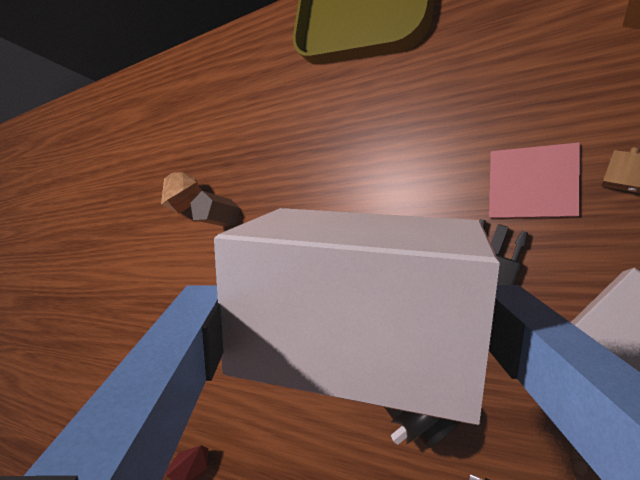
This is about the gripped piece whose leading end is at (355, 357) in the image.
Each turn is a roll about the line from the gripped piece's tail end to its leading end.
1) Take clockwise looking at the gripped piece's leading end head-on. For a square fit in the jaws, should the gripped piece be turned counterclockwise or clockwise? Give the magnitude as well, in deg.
18 degrees clockwise
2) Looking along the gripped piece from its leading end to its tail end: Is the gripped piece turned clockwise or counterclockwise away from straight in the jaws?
Counterclockwise
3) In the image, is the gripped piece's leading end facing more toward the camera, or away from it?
Away
